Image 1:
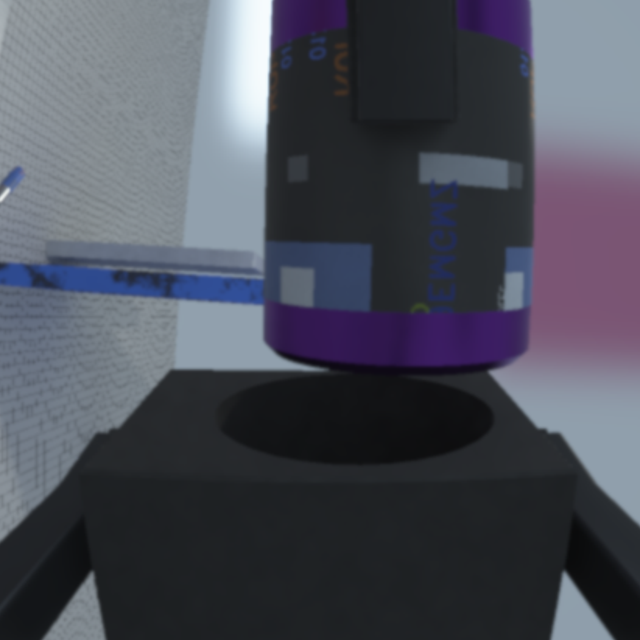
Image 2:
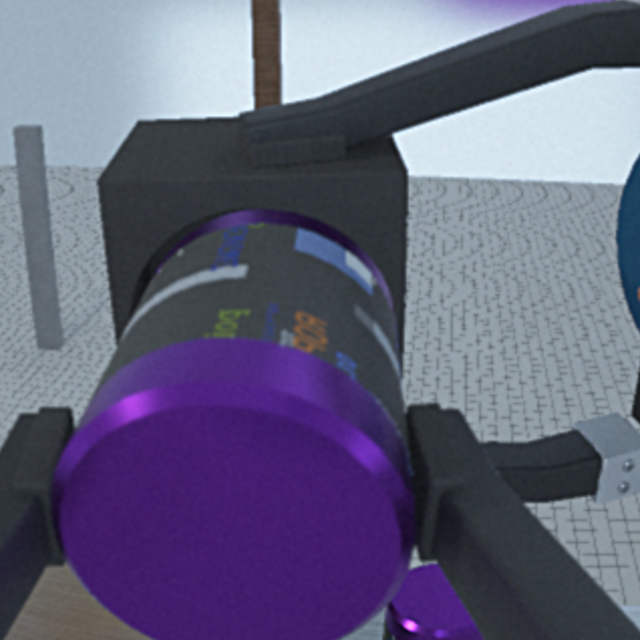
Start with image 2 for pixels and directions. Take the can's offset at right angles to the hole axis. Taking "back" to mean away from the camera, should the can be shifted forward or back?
back
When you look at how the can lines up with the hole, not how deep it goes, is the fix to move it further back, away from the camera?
Yes
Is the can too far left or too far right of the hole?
right
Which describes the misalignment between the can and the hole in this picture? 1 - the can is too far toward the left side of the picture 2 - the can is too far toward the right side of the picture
2
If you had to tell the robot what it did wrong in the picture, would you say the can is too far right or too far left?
I'd say it's too far right.
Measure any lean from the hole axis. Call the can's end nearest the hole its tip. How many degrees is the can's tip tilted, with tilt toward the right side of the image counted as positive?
4°
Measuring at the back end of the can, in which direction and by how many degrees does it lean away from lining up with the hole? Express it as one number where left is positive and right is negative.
+4°
